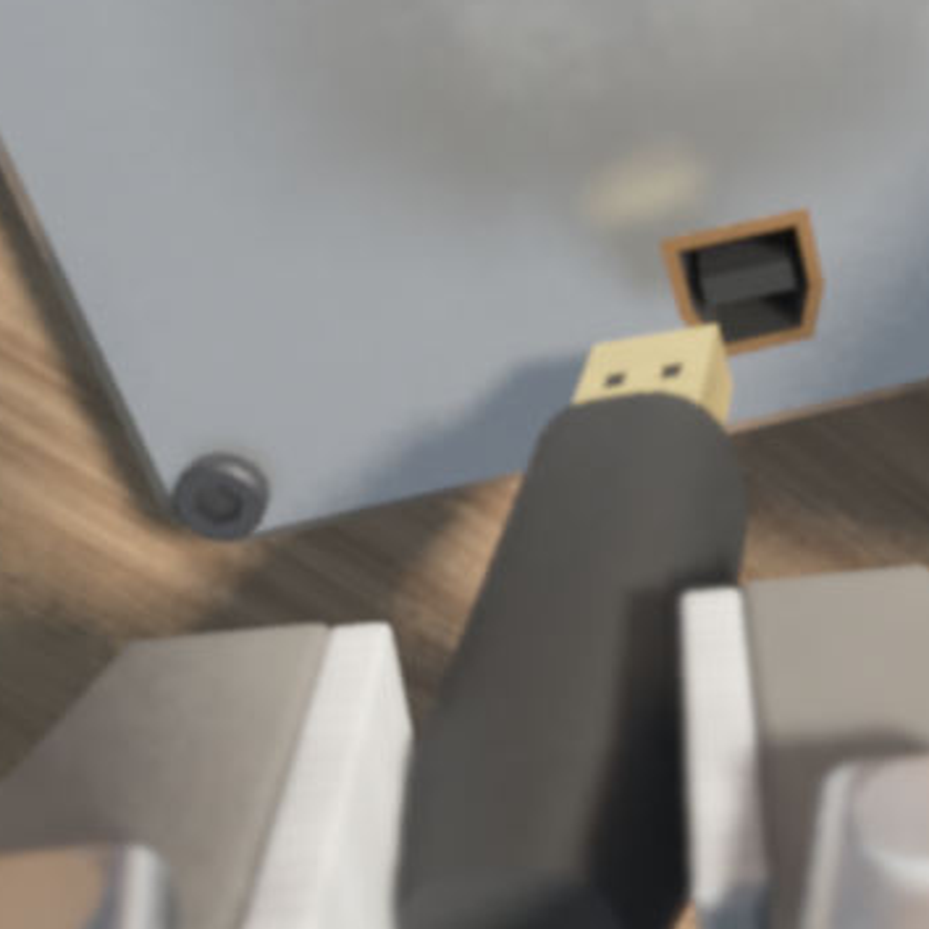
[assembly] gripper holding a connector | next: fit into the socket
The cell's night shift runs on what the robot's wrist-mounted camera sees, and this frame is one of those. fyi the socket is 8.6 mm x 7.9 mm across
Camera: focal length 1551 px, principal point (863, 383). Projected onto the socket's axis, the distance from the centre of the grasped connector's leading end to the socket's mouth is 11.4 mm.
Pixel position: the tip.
(670, 382)
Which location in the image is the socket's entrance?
(749, 287)
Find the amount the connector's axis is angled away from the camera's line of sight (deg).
30°
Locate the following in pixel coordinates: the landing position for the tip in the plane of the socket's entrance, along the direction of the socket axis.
(667, 311)
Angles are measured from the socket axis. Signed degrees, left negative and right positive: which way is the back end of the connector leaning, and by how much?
-8°
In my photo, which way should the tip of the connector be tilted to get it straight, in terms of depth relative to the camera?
Away from the camera
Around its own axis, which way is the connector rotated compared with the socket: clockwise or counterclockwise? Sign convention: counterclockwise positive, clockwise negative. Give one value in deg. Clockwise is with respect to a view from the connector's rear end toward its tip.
0
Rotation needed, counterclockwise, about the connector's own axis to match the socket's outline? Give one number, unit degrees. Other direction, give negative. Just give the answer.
0
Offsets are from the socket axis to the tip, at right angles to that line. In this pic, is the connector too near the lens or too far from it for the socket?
Too far
